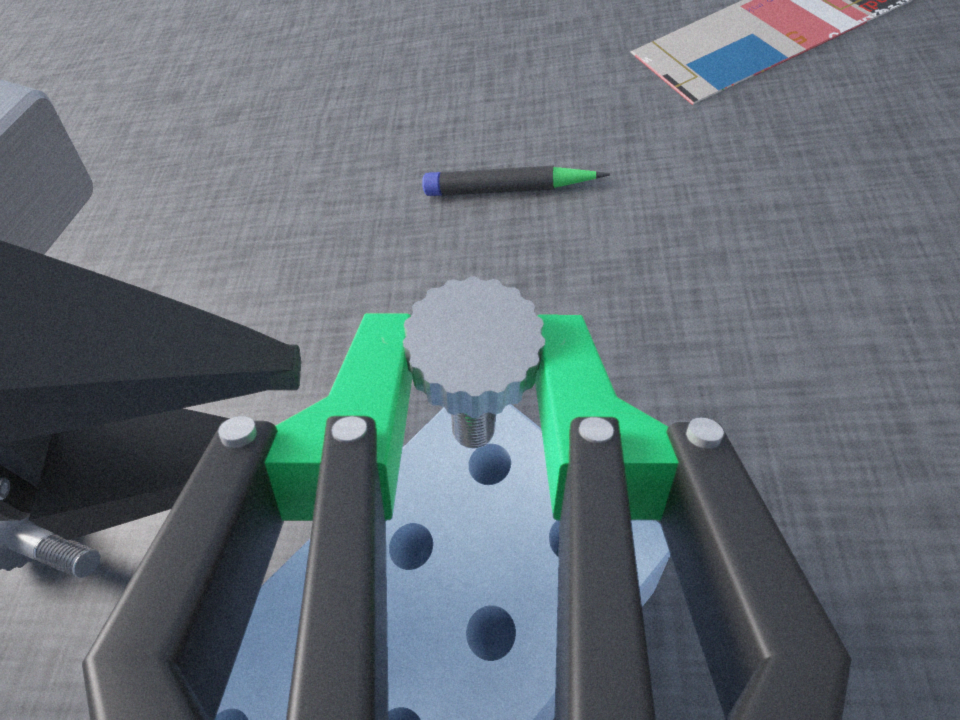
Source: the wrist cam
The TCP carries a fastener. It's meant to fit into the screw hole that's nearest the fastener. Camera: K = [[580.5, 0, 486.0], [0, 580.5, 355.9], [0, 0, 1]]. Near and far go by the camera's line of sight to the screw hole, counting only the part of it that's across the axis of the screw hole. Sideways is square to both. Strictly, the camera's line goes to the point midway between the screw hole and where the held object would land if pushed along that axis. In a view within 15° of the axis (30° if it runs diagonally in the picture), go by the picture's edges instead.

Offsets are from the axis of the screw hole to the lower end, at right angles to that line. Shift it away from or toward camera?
Toward

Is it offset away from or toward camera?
Away

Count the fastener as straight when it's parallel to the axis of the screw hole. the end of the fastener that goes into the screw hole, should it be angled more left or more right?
right

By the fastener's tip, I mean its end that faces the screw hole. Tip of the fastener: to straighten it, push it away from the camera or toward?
Toward

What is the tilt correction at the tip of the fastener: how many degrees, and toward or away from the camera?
5° toward the camera
